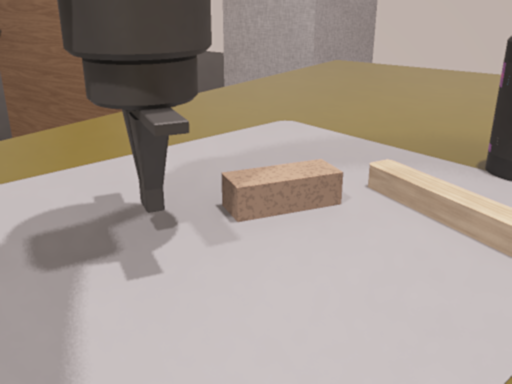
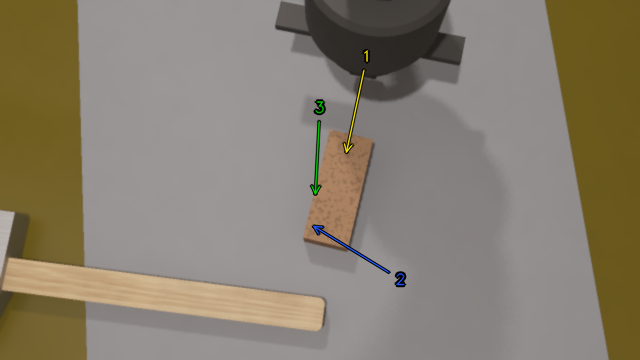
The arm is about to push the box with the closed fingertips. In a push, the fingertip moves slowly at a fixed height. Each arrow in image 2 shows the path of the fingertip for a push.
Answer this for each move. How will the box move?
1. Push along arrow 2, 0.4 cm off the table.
It slides, and turns clockwise by about 40° (seen from above).
